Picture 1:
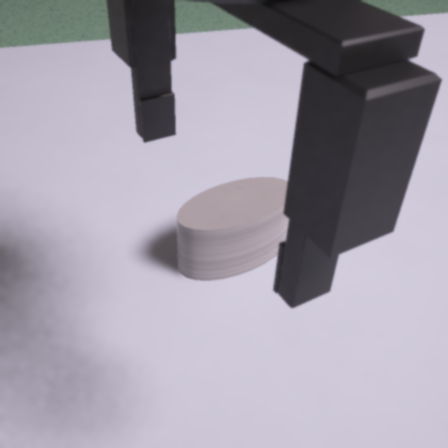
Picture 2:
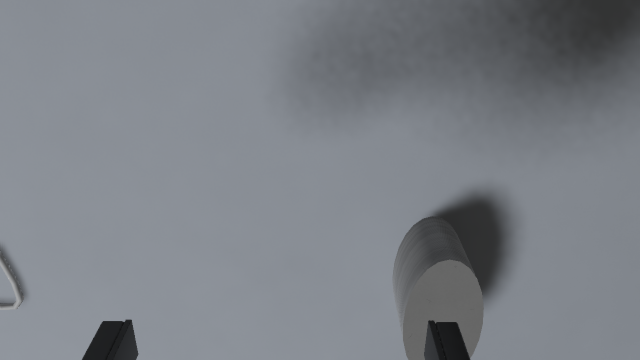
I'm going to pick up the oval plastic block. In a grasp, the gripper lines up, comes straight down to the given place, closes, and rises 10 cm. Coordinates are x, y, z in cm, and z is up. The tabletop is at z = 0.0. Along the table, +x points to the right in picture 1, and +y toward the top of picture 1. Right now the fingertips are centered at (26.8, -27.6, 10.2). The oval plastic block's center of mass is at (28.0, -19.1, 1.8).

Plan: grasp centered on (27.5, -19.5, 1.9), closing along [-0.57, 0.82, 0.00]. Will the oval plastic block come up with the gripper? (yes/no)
yes
